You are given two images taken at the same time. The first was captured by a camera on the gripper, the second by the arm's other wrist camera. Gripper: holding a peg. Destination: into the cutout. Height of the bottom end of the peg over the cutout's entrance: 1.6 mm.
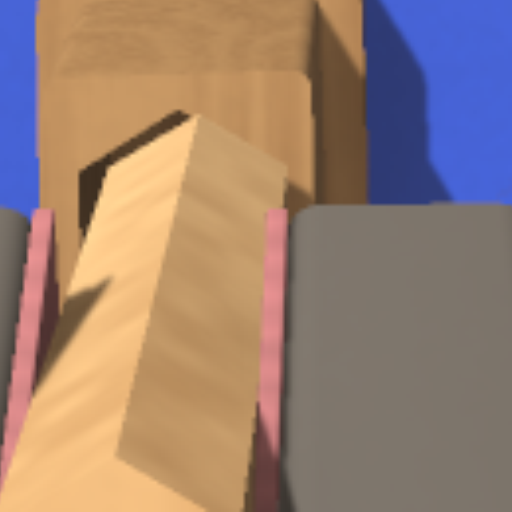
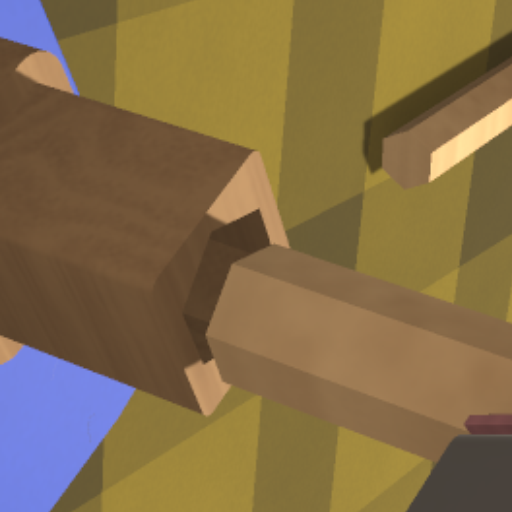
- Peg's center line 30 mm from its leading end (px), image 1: (146, 456)
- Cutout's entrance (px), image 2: (231, 286)
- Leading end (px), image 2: (248, 312)
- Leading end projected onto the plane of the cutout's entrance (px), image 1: (200, 209)
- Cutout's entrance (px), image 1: (180, 227)
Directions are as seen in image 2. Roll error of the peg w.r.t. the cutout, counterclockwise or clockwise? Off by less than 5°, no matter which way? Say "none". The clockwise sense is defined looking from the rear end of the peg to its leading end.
none
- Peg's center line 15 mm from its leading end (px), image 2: (469, 391)
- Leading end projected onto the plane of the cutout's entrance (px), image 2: (226, 304)
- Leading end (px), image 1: (198, 219)
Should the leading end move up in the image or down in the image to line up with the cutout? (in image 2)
Up
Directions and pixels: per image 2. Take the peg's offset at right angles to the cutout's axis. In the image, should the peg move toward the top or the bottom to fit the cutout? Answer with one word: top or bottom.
top
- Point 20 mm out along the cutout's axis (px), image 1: (145, 372)
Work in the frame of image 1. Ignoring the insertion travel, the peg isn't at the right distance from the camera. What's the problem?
It's too close to the camera.
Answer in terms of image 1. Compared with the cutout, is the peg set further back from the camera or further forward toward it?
Further forward
